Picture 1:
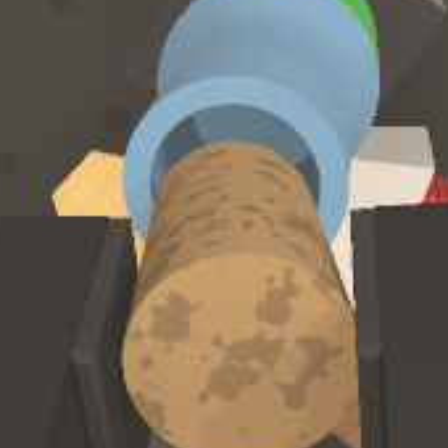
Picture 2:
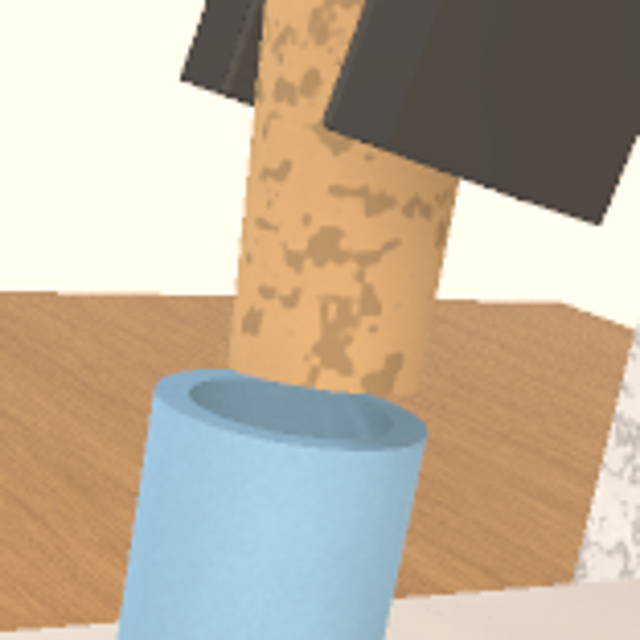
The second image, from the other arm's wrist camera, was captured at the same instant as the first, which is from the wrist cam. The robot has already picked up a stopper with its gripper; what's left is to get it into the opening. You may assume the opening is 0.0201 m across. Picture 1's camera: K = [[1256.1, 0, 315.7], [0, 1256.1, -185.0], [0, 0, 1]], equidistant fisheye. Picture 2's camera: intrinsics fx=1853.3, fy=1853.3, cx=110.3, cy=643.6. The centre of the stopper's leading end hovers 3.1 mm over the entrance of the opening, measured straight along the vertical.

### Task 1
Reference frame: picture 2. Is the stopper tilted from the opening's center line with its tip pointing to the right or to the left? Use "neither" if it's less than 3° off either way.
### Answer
neither

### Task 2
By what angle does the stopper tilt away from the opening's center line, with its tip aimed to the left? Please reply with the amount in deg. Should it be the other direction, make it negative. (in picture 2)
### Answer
-1.9

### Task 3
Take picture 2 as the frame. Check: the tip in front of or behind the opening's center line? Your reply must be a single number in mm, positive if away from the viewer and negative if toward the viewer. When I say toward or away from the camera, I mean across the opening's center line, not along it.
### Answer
1.3

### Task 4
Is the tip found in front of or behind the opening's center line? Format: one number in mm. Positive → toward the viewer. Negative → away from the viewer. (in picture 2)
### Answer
-1.3

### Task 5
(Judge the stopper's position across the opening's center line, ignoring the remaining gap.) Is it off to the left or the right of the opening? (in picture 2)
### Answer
right

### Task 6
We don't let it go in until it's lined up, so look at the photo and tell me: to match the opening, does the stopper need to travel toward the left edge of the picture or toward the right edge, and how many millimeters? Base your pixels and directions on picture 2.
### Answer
Toward the left edge, 2.5 mm

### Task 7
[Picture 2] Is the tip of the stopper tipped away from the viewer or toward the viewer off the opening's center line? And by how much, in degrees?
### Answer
toward, 6.6°

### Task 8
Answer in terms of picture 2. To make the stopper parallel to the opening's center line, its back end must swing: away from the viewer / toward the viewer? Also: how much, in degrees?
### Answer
toward, 6.6°
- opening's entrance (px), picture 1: (234, 186)
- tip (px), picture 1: (233, 216)
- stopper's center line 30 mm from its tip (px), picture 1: (241, 323)
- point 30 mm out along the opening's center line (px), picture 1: (204, 278)
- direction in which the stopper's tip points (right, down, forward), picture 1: [-0.08, -0.03, 1.00]
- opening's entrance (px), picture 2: (290, 407)
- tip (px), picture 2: (322, 378)
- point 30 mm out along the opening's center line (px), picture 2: (347, 90)
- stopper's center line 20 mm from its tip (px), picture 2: (354, 167)
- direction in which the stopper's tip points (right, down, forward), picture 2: [-0.12, 0.96, 0.27]
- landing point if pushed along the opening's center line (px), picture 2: (316, 408)
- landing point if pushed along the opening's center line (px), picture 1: (236, 208)
